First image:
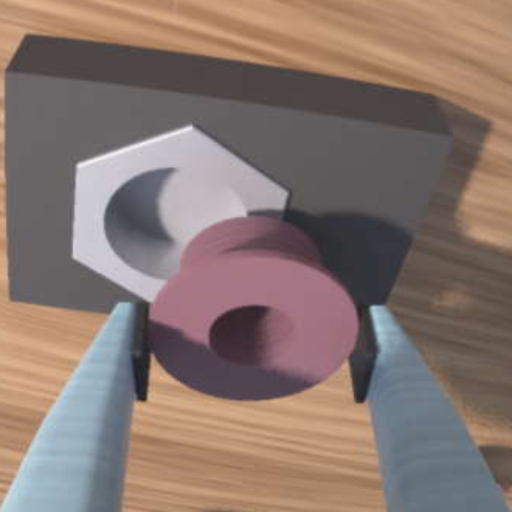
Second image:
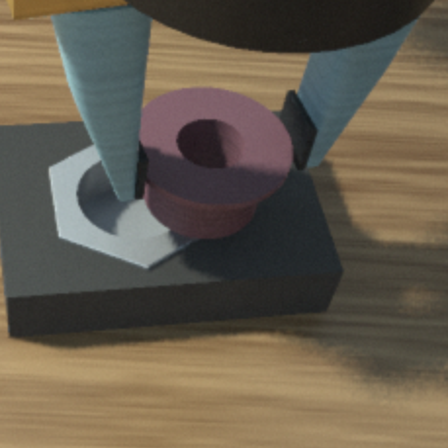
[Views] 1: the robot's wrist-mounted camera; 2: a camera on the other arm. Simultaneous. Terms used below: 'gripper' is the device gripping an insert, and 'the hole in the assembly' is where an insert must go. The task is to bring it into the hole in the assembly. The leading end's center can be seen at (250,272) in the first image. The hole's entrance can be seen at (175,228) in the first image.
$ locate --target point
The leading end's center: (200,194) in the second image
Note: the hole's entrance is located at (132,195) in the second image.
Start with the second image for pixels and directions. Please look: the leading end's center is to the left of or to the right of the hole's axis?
Right
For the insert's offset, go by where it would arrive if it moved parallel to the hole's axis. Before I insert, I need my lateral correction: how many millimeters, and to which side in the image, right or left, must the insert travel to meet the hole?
18.5 mm, left
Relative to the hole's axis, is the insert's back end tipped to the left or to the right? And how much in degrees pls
0 degrees
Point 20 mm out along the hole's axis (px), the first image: (170,291)
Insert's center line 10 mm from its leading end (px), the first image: (251,304)
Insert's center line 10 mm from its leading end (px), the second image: (205,168)
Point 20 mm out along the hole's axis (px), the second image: (139,142)
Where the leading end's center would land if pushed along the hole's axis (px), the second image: (197,206)
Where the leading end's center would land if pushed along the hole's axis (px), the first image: (250,258)
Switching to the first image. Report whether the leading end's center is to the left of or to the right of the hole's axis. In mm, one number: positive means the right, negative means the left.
16.5
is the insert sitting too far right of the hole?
yes
